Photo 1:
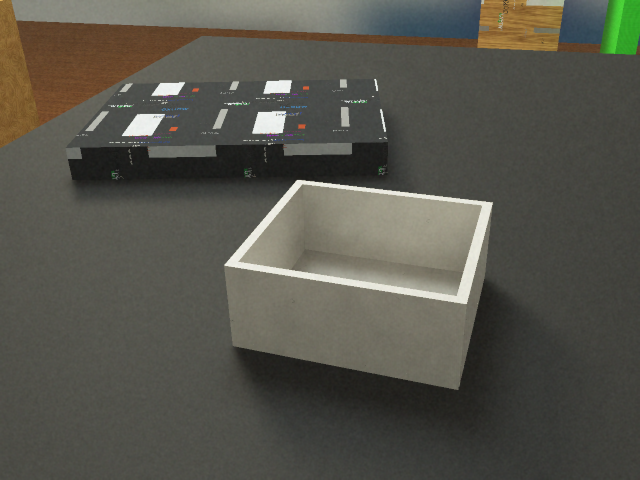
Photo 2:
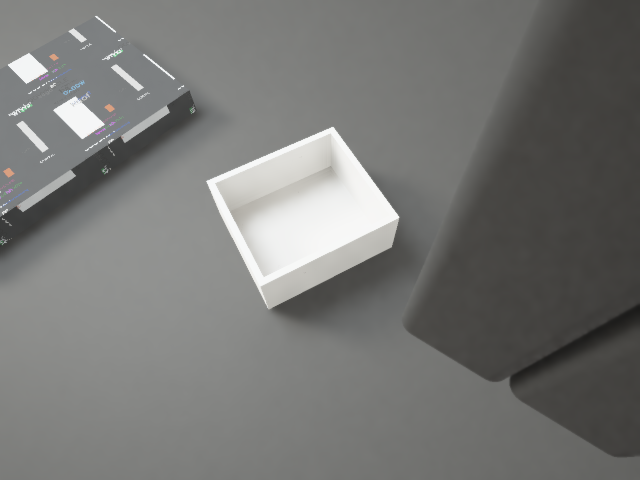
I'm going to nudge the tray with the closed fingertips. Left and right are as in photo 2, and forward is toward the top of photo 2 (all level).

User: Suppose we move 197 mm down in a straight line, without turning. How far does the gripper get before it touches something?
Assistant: All the way
